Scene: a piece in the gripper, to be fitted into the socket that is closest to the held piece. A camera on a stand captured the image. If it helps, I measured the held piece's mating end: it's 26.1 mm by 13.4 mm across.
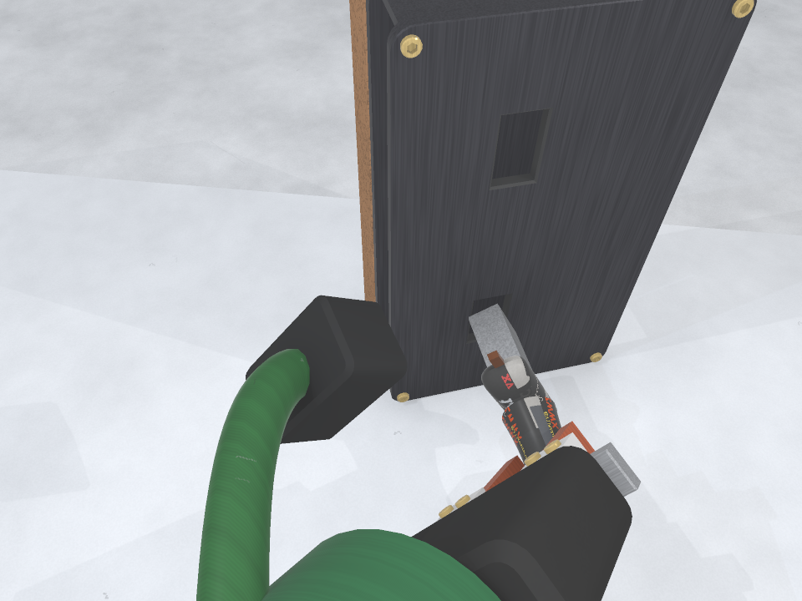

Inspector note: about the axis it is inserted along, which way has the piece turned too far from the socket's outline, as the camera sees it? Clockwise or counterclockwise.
counterclockwise
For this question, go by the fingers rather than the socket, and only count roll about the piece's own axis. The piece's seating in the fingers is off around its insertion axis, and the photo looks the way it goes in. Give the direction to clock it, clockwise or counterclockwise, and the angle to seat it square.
counterclockwise, 23°
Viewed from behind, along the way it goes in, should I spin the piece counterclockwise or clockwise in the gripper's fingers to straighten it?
counterclockwise
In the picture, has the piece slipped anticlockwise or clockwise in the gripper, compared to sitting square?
clockwise
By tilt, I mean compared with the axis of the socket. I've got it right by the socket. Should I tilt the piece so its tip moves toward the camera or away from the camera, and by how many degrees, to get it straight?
Tip away from the camera, 3°
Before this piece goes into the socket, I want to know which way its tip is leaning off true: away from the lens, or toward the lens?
Toward the lens
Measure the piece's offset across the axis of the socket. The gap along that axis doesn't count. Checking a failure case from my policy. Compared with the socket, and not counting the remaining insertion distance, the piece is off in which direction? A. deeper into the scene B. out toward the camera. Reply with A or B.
B
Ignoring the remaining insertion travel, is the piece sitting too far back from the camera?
No.
